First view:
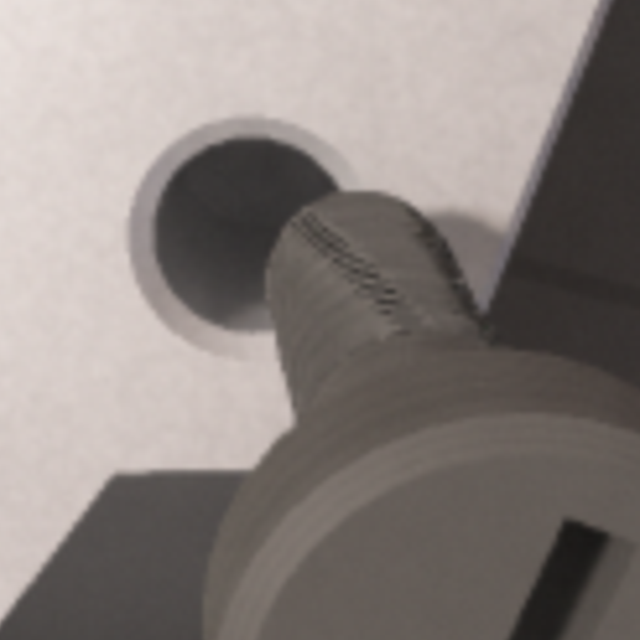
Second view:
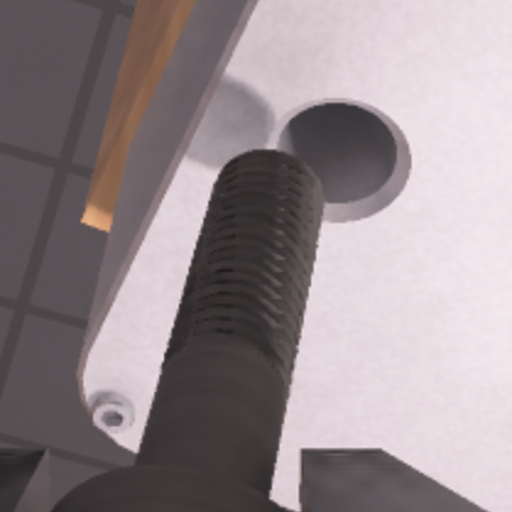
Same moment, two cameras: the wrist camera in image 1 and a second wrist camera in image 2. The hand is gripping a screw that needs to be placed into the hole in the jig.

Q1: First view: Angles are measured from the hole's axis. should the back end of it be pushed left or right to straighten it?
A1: left

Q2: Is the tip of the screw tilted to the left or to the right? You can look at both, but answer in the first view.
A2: The tip is tilted to the left.

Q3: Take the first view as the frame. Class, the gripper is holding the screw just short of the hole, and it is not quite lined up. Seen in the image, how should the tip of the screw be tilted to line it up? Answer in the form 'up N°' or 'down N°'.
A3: down 2°

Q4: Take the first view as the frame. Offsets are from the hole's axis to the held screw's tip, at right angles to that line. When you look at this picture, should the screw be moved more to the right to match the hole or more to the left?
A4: left

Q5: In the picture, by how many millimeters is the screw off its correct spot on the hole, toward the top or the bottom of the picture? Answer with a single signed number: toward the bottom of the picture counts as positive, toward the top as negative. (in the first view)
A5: +1 mm

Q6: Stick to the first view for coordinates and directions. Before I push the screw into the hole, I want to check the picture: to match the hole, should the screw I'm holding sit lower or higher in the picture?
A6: higher
